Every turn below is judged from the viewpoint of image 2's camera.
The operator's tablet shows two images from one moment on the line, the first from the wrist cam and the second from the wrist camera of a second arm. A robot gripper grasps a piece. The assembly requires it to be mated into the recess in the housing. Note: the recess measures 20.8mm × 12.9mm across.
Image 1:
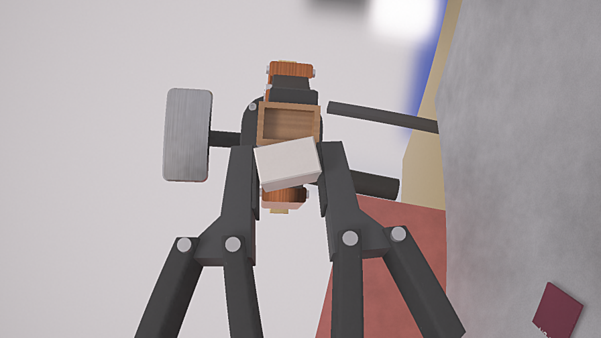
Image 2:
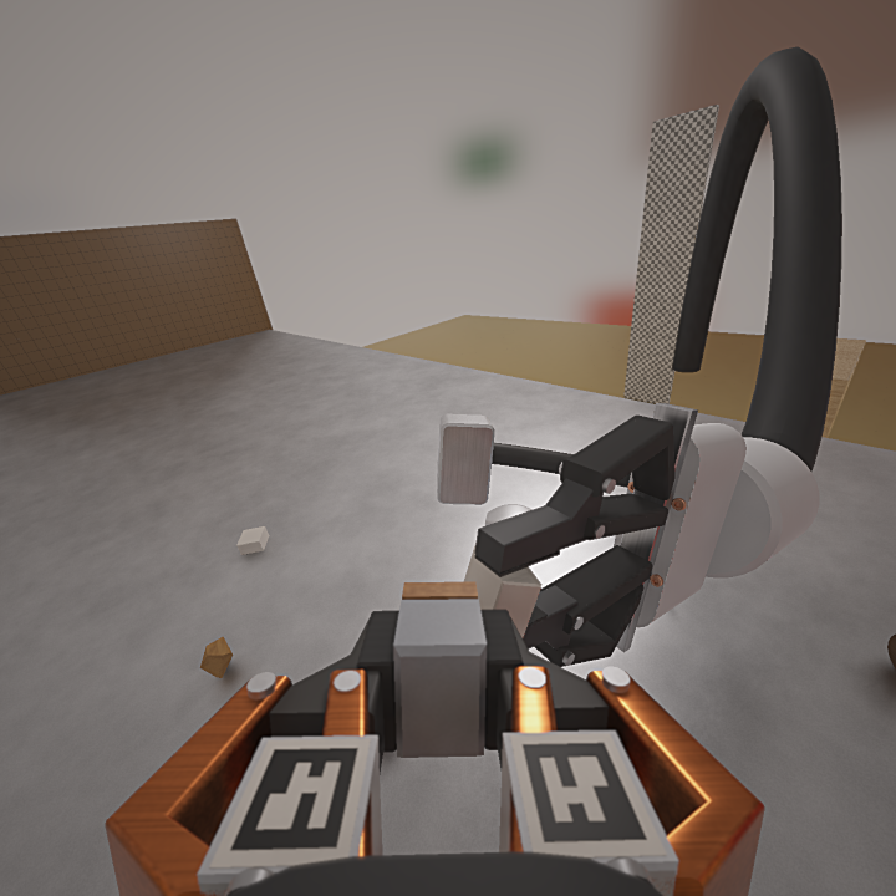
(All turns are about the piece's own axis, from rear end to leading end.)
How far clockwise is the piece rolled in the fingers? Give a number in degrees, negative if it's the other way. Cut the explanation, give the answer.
9.2

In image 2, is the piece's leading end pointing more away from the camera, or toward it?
toward
